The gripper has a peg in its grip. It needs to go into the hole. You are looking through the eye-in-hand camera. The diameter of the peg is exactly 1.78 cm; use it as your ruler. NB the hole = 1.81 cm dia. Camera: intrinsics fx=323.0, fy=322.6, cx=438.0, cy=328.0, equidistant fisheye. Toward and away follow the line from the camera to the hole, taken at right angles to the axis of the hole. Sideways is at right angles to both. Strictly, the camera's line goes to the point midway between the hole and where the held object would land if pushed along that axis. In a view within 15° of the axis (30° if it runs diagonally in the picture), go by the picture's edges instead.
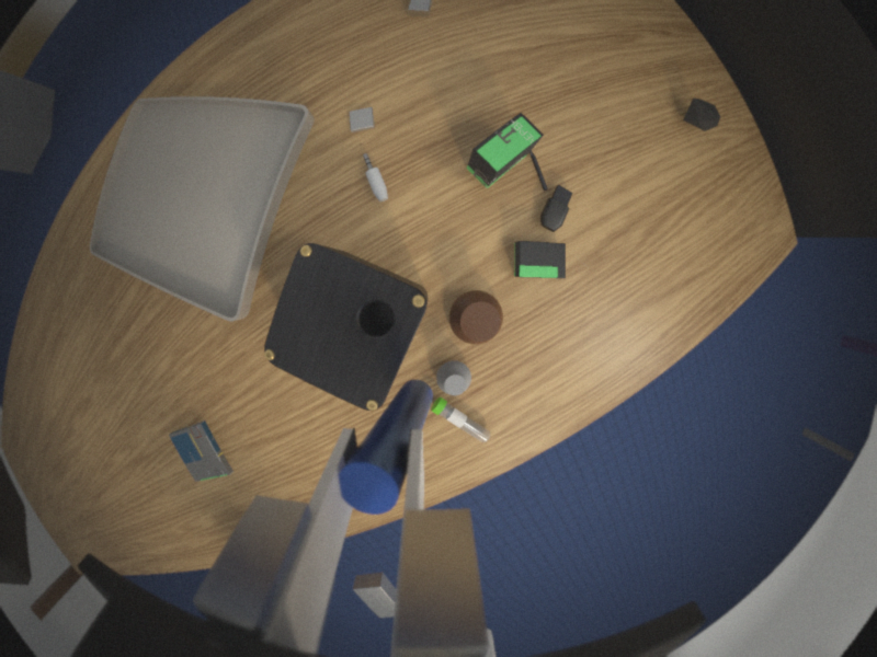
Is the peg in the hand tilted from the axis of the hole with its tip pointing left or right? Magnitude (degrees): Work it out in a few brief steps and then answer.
Tip at (416, 395)
50 mm back along its center line: (396, 434)
If it were straight, that would be at (410, 442)
The difference has a component of 15.9 px left
At about 2.61 px/mm, that's 15.9 / 2.61 = 6.1 mm
Its tail end leans asin(6.1 / 50) = 7° that way, so its tip points right
Final answer: Right, 7 degrees

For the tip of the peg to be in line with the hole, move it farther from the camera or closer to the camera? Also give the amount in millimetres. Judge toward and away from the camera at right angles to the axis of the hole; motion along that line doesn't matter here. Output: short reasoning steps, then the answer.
Tip at (416, 395), hole at (375, 319)
Gap along the axis ≈ 1.2 mm
Pushed straight in, it lands at (416, 394)
Its miss has a component of 52.7 px farther from the camera
Scale that way ≈ 1.86 px/mm
Offset = 52.7 / 1.86 = 28.3 mm
Final answer: Closer, 28.3 mm

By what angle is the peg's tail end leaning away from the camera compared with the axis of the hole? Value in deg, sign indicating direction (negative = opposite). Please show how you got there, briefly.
If it were straight, the peg would be seen about 21° from end-on
It's seen about 20° from end-on
Its tail end leans 21 - 20 = 1° closer to the camera, so its tip points farther from the camera
Final answer: -1
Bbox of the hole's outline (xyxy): [358, 301, 393, 337]
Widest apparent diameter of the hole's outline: 36 px
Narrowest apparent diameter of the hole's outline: 34 px
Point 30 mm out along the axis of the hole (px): (363, 329)
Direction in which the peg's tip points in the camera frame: [0.09, -0.10, 0.99]
